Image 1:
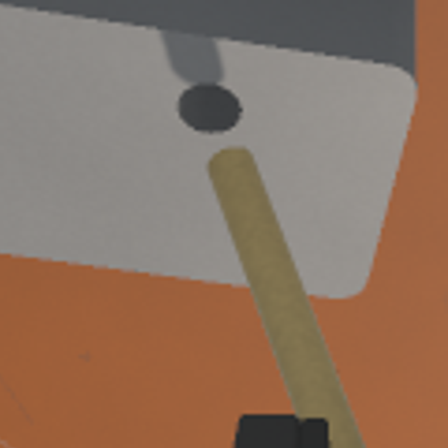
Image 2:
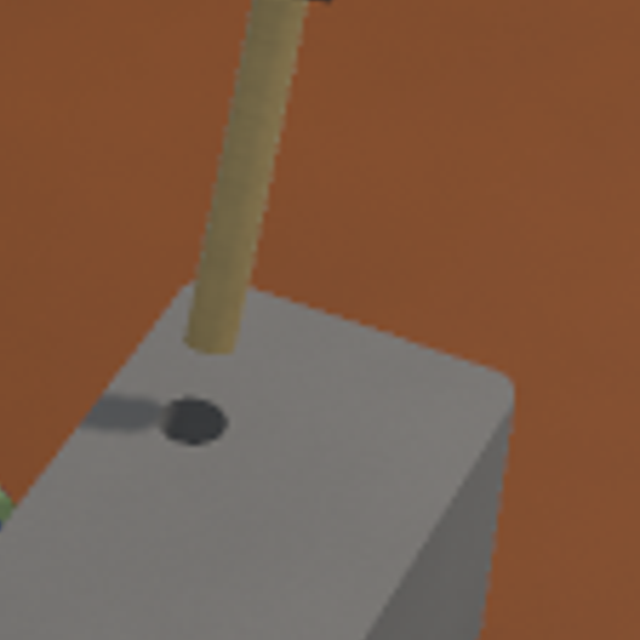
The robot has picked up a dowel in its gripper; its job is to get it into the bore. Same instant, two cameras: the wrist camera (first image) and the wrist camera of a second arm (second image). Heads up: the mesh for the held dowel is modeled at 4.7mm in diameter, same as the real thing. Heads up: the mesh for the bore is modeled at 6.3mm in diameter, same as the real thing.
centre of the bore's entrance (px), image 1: (209, 109)
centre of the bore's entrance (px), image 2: (192, 421)
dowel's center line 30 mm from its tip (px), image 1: (321, 407)
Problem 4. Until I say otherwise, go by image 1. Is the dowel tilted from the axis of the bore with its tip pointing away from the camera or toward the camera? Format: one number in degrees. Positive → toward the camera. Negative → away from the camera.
1
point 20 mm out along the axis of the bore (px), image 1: (194, 256)
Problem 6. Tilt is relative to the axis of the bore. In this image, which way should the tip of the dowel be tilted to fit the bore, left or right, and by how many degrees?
Right, 19 degrees
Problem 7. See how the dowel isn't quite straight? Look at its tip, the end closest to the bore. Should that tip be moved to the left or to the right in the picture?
Right
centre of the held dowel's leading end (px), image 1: (230, 164)
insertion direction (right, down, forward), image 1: [0.01, -0.80, 0.60]
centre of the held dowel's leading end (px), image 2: (209, 344)
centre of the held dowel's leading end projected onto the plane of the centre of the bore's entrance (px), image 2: (205, 405)
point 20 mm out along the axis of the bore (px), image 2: (204, 248)
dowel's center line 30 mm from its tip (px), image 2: (274, 28)
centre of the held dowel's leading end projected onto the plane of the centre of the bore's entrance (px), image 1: (235, 113)
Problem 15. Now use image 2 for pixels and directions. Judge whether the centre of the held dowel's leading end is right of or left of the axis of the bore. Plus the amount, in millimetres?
right, 1 mm
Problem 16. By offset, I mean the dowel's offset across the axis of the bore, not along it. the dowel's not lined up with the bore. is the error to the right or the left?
to the right
